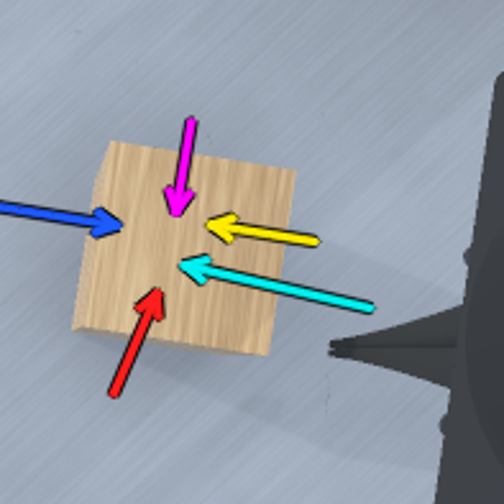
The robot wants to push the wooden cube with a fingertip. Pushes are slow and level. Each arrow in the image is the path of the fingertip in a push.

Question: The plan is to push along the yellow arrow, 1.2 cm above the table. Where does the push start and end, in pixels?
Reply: From [315, 241] to [211, 225]

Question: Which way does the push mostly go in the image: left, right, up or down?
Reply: left

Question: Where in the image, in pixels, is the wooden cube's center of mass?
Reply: [171, 259]

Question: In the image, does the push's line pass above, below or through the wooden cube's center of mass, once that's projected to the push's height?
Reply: Above it

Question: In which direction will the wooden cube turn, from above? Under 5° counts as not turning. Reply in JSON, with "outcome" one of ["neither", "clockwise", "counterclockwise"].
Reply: {"outcome": "counterclockwise"}
